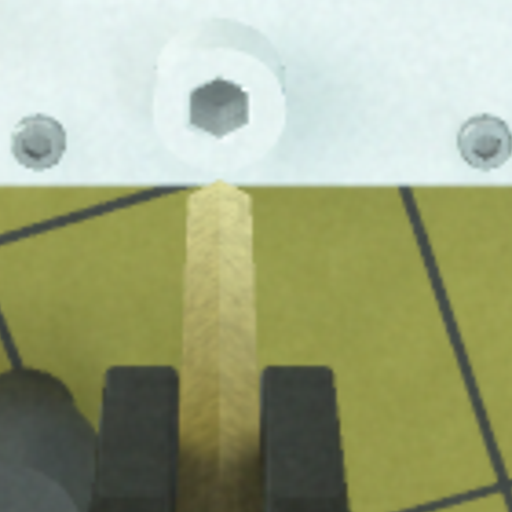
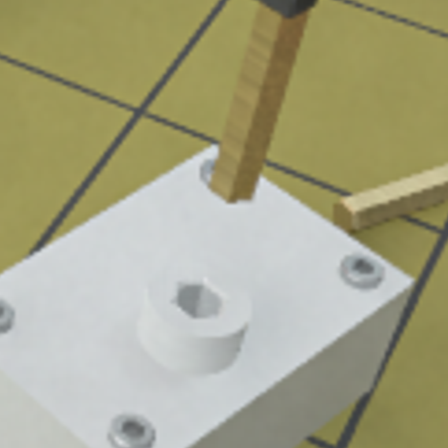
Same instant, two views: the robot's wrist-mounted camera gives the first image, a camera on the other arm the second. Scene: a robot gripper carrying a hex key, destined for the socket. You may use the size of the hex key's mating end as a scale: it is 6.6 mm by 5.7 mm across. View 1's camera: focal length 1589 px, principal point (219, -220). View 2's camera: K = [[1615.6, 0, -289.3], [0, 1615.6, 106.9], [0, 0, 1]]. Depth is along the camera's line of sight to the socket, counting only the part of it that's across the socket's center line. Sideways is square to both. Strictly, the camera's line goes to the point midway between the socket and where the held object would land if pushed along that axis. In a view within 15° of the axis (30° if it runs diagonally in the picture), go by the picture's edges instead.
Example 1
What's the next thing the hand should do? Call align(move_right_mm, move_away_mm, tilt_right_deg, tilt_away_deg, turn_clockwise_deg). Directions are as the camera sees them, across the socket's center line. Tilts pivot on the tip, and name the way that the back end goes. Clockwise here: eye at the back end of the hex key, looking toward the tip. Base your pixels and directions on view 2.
align(0.0, 0.0, 0, 0, 0)
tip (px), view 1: (219, 209)
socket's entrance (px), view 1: (219, 110)
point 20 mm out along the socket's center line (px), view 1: (219, 205)
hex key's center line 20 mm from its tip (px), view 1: (219, 335)
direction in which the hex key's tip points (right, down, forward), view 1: [0.00, -0.24, 0.97]
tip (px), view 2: (231, 189)
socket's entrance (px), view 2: (199, 298)
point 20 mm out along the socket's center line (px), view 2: (230, 193)
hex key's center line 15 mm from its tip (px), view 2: (257, 101)
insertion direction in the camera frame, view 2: [0.00, 0.76, 0.65]
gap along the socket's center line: 20.8 mm
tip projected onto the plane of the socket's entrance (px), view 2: (199, 298)
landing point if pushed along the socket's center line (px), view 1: (219, 110)
